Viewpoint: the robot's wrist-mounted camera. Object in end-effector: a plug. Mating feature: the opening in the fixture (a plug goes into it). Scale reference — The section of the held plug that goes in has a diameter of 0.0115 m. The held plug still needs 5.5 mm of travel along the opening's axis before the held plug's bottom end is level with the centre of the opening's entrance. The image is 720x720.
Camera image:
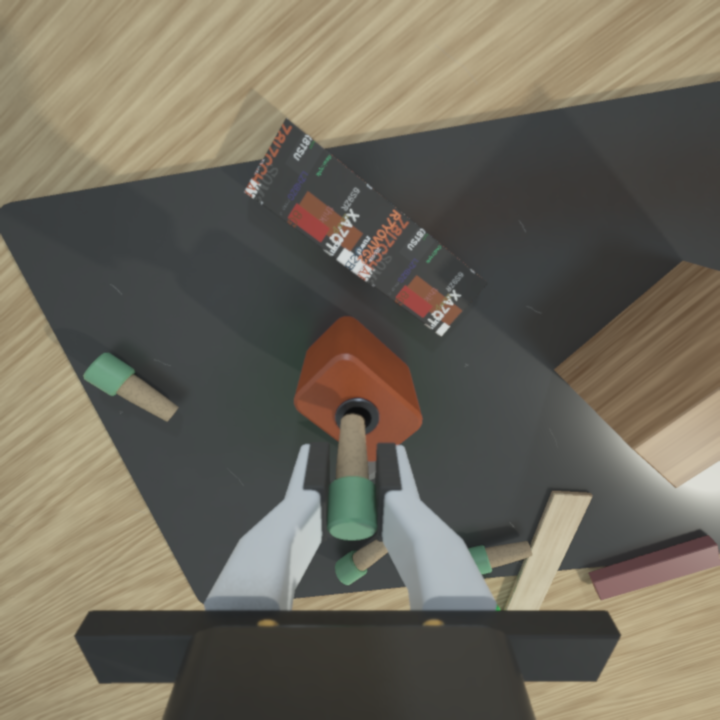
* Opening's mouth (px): [357, 418]
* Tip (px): [352, 421]
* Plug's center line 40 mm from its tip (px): [352, 522]
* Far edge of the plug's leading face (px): [352, 428]
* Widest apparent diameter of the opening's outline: 29 px
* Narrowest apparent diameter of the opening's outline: 24 px
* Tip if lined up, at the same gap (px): [357, 426]
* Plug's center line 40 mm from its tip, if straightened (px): [351, 497]
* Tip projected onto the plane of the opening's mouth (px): [352, 413]
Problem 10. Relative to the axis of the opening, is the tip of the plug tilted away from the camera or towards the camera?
Towards
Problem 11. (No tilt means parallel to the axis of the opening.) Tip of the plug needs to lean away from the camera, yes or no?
Yes
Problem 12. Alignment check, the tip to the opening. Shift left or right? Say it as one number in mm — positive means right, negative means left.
2
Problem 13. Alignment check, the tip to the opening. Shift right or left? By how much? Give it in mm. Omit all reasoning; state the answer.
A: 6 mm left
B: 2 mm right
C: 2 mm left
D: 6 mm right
B
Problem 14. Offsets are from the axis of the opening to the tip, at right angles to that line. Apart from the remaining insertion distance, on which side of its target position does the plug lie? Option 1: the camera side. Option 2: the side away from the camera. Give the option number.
1
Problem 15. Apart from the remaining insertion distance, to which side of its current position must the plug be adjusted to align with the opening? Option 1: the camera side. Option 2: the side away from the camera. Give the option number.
2
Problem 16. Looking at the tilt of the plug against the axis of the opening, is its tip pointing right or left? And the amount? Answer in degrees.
0 deg
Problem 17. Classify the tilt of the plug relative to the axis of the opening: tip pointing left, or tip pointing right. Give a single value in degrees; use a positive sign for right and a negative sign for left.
0
